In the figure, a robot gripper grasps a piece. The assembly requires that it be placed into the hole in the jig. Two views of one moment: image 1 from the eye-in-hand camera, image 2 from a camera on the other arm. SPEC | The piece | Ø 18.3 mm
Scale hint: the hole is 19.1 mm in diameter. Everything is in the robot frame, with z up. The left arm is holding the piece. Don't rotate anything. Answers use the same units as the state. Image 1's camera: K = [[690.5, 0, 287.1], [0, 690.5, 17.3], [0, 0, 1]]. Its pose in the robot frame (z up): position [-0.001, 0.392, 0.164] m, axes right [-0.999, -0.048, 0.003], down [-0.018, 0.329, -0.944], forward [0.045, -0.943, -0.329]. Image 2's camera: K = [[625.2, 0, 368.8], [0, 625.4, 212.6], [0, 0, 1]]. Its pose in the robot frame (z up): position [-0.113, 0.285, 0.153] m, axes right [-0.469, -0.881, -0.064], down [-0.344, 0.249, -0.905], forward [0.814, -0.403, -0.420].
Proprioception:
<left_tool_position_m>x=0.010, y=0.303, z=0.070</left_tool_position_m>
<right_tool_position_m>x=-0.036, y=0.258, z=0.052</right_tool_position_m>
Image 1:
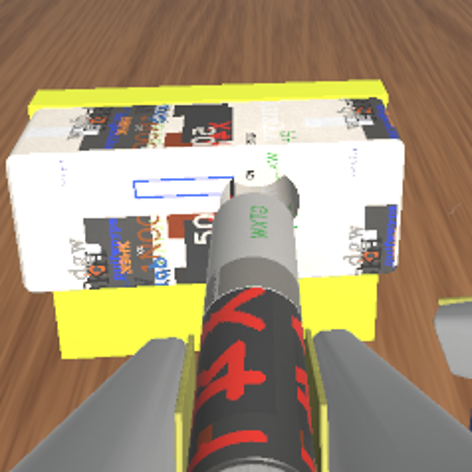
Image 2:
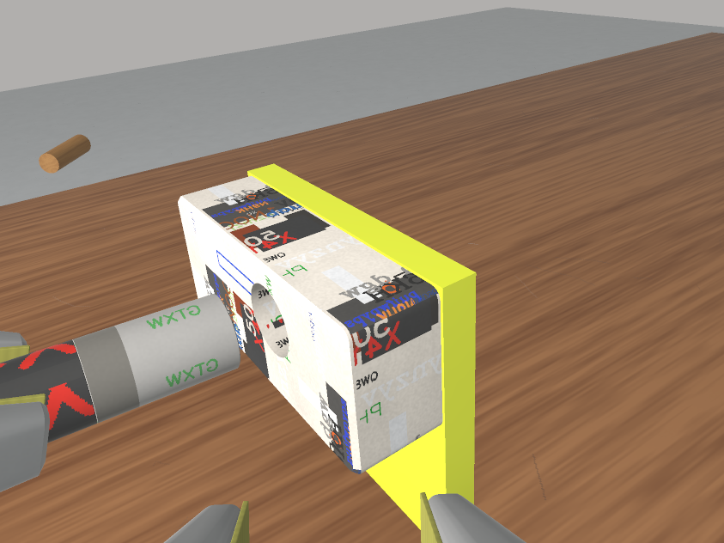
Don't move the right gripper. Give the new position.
x=-0.036, y=0.258, z=0.052
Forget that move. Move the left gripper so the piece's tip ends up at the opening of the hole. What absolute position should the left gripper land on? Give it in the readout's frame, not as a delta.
x=0.009, y=0.293, z=0.069
